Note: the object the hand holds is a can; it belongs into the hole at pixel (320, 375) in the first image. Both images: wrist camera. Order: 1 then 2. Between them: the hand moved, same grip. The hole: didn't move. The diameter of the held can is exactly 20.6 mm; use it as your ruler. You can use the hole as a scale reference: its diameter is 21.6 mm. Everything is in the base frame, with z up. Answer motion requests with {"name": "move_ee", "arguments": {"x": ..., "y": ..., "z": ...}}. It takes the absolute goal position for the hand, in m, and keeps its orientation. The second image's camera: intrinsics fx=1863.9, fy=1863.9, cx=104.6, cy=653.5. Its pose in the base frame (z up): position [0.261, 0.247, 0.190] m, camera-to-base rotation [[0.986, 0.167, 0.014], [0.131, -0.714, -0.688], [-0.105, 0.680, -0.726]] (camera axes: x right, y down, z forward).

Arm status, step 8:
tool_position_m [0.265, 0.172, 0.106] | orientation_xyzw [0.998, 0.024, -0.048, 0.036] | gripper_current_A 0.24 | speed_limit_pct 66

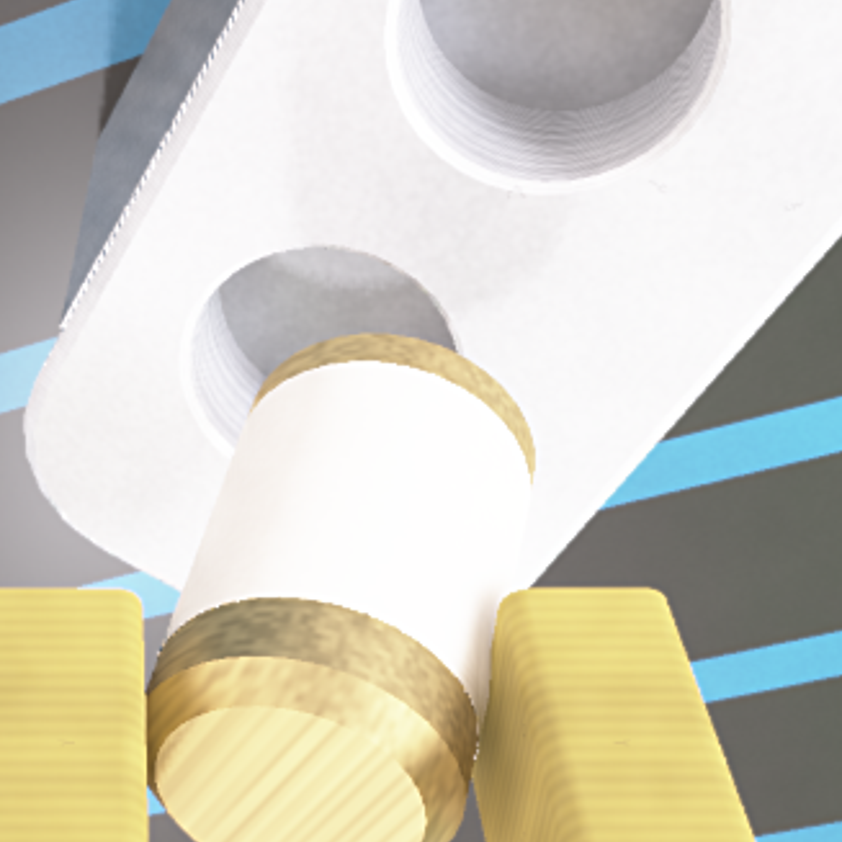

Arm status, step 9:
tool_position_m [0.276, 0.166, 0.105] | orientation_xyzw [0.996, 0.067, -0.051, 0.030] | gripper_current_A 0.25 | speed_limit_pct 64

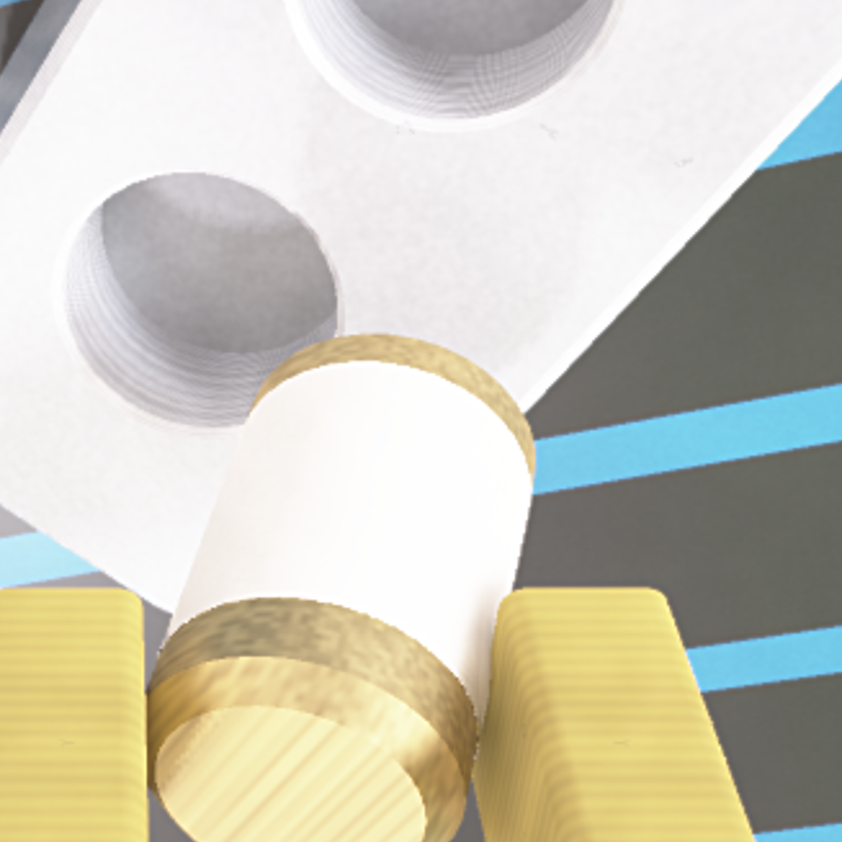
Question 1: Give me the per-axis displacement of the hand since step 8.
[0.011, -0.006, -0.001]
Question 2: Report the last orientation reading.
[0.996, 0.067, -0.051, 0.030]
